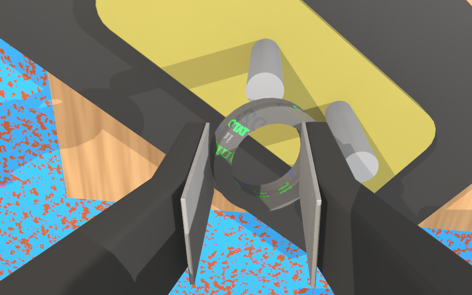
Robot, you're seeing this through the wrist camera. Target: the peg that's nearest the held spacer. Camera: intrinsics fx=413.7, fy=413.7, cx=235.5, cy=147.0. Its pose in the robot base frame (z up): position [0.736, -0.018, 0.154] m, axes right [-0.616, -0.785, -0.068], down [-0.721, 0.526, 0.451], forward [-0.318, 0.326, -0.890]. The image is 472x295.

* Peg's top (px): (264,91)
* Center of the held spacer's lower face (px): (263,151)
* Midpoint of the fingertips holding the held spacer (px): (255,158)
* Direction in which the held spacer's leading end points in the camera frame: [-0.26, -0.43, 0.86]
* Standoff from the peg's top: 11.7 mm
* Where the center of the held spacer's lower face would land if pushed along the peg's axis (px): (263,133)
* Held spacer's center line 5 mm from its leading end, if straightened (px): (263,159)
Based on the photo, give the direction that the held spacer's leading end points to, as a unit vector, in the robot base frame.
[0.20, 0.26, -0.95]
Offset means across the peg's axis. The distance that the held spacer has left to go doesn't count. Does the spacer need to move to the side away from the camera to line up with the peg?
No
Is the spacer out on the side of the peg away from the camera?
Yes
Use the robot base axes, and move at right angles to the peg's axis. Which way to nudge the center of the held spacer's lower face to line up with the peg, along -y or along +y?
-y
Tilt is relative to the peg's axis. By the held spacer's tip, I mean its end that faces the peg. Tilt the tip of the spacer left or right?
Right
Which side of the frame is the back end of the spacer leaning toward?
Right
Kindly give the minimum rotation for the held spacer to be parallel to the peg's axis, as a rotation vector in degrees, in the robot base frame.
[-15, 11, 0]
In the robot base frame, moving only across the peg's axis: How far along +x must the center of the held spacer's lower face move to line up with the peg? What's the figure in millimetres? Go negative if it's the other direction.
10.6
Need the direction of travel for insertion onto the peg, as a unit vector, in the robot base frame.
[0.00, 0.00, -1.00]
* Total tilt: 19 deg
